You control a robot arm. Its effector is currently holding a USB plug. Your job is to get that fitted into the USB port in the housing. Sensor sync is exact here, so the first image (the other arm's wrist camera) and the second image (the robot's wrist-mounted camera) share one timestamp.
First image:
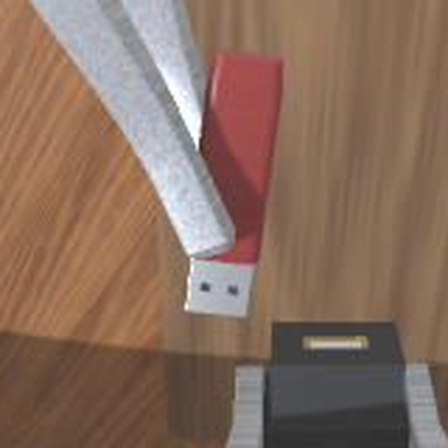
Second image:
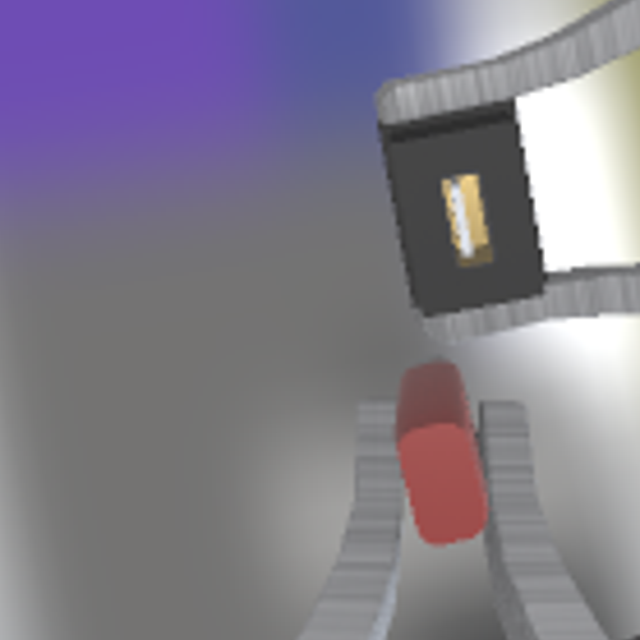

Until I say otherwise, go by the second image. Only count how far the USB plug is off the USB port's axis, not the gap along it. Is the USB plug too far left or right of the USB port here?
left

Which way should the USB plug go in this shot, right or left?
It should go right.

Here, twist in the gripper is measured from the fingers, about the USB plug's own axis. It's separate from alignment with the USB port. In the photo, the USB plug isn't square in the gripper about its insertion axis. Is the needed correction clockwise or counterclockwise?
Clockwise

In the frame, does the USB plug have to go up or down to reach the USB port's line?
It has to go up in the frame.

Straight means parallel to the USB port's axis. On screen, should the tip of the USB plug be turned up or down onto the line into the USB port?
up

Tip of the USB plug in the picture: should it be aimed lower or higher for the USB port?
higher
